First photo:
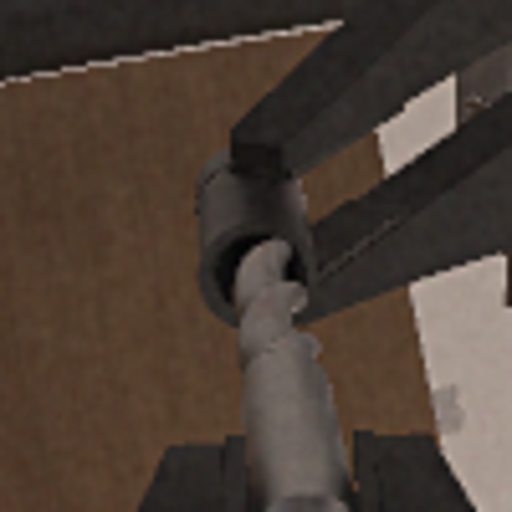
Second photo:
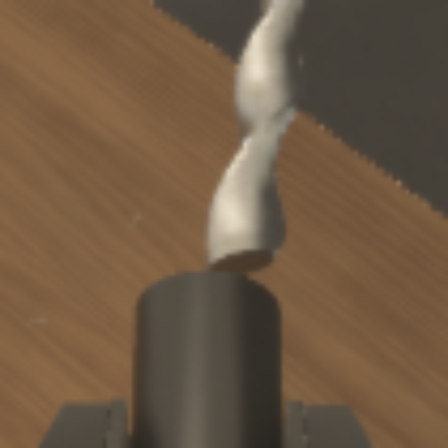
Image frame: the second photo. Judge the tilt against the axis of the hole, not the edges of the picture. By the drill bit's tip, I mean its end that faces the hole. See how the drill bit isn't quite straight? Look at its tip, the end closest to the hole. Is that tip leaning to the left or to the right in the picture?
Left

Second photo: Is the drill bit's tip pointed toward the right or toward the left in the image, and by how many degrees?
Toward the left, 8.2°

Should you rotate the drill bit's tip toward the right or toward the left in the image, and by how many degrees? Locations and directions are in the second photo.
Toward the right, 8.2°

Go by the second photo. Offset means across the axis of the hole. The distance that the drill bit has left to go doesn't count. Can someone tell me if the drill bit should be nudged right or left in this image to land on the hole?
It should be nudged left.

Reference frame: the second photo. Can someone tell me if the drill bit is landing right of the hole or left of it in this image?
It's landing right of it.
